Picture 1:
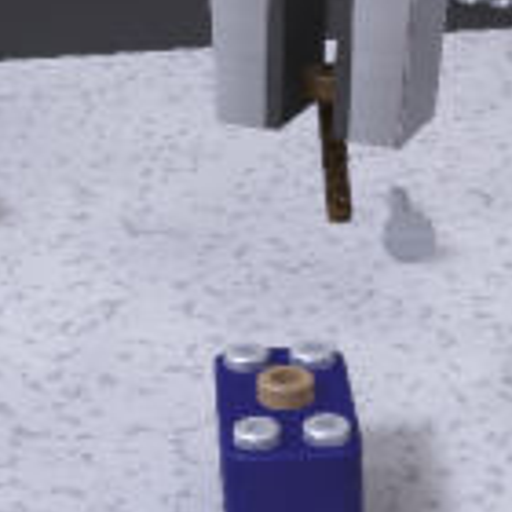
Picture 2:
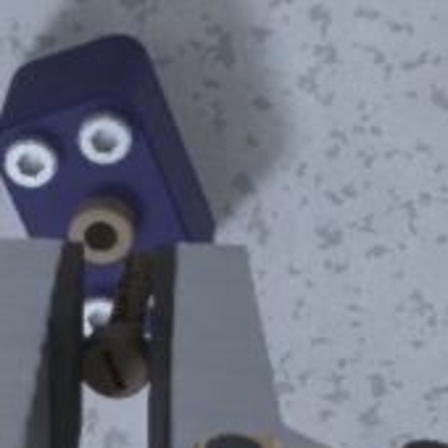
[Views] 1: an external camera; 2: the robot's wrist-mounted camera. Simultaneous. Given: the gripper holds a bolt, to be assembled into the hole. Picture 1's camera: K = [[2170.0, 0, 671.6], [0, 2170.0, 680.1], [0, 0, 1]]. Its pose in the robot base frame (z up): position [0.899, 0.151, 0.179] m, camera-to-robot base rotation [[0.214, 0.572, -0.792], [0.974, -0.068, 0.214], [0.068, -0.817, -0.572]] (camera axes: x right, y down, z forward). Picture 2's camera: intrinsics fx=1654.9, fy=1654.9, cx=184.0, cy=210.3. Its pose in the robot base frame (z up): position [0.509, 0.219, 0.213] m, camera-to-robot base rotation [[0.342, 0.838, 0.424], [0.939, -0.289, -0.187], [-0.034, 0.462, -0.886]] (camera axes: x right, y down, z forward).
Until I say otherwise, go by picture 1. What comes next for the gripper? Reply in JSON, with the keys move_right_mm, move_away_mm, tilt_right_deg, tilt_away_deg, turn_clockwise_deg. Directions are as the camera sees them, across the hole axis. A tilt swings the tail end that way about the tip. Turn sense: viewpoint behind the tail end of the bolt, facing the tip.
{"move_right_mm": -8.8, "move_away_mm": -6.6, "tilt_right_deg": 4, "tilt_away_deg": -1, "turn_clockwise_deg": 0}
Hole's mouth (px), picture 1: (285, 376)
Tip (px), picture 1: (340, 219)
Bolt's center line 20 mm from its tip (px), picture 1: (328, 87)
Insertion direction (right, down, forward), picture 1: [-0.07, 0.82, 0.57]
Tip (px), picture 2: (141, 264)
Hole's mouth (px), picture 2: (100, 236)
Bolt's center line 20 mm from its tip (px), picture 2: (117, 357)
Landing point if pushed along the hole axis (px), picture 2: (151, 177)
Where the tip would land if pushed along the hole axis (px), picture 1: (343, 356)
